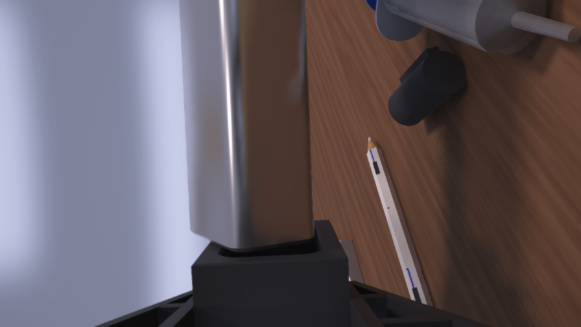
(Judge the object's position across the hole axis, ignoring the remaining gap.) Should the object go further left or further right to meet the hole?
right

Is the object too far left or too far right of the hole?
left
